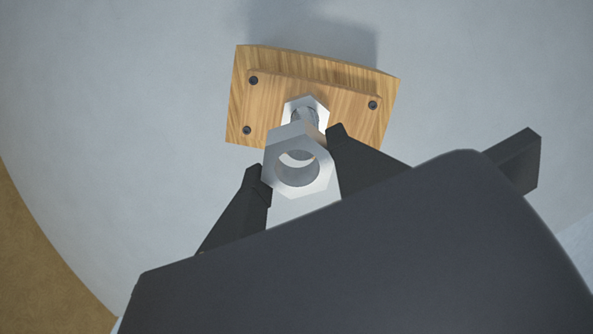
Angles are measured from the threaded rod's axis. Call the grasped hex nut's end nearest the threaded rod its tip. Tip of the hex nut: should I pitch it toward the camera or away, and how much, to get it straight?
Away, 7°
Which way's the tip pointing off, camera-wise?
Toward the camera.
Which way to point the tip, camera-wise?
Away from the camera.
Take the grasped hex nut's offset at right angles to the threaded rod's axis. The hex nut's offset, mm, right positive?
-1.5 mm
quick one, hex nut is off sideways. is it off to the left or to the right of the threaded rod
to the left
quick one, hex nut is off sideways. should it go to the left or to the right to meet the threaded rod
to the right
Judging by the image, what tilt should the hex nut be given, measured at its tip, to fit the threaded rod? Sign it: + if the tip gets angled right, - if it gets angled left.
5°
